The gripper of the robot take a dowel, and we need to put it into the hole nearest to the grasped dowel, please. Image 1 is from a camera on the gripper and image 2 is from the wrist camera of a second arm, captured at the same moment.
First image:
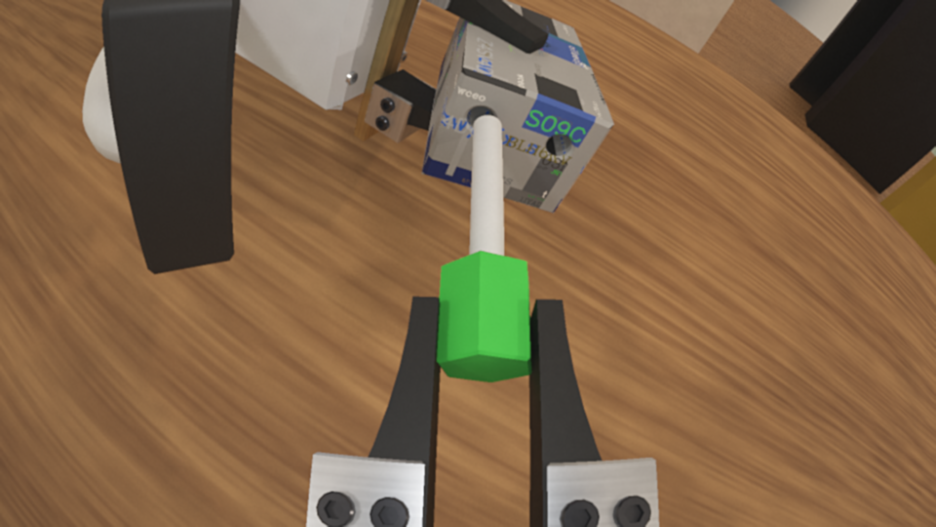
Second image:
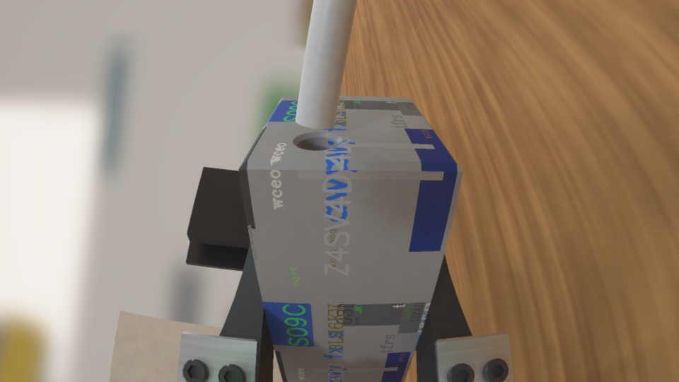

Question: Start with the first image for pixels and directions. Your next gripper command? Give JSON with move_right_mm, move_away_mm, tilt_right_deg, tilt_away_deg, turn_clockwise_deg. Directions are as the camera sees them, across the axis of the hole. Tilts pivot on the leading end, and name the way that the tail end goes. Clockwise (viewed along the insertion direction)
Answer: {"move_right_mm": -1.7, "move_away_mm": -0.1, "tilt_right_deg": 0, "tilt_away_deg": -10, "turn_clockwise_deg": 0}
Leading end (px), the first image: x=487, y=125
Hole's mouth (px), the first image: x=480, y=119
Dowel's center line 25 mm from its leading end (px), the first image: x=487, y=204
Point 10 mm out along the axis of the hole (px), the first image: x=480, y=142
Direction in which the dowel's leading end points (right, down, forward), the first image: [0.03, -0.86, 0.51]
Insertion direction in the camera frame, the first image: [0.03, -0.76, 0.65]
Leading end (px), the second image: x=315, y=122
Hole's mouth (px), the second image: x=317, y=140
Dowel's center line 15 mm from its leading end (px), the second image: x=328, y=38
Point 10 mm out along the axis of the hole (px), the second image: x=317, y=84
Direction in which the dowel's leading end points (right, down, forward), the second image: [-0.17, 0.88, 0.44]
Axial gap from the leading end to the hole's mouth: 2.7 mm
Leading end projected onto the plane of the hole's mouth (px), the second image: x=315, y=137
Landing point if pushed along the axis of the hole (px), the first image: x=487, y=120
